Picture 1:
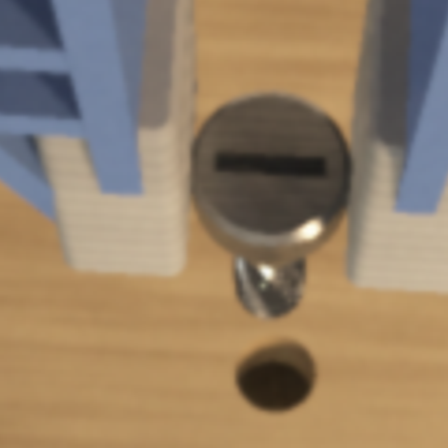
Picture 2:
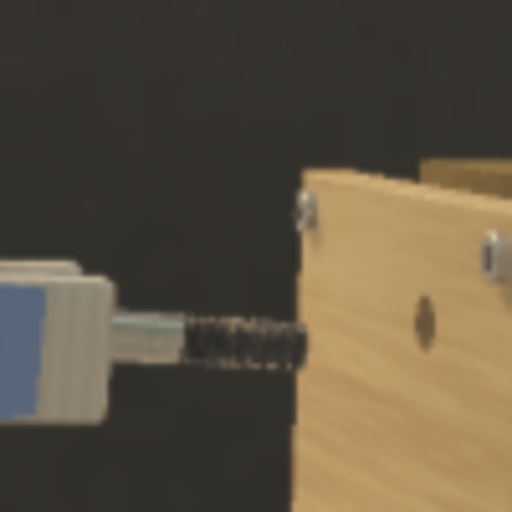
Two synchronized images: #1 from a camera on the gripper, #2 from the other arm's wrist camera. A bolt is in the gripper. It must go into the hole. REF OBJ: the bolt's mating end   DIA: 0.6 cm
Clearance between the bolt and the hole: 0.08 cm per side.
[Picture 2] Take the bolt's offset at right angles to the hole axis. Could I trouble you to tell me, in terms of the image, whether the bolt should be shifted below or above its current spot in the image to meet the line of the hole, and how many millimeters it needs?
Above, 2.5 mm

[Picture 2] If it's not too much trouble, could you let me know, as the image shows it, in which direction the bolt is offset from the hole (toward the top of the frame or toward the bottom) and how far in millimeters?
Toward the bottom of the frame, 2.5 mm

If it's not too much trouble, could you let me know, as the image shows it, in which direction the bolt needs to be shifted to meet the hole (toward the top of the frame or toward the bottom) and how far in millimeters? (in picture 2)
Toward the top of the frame, 2.5 mm

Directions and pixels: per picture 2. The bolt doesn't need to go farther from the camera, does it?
Yes, it does.

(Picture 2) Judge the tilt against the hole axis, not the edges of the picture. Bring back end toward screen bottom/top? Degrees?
Toward screen bottom, 5°

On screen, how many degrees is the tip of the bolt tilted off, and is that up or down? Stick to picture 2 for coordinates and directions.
5°, down

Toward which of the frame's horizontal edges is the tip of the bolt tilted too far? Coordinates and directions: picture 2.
Toward the bottom edge
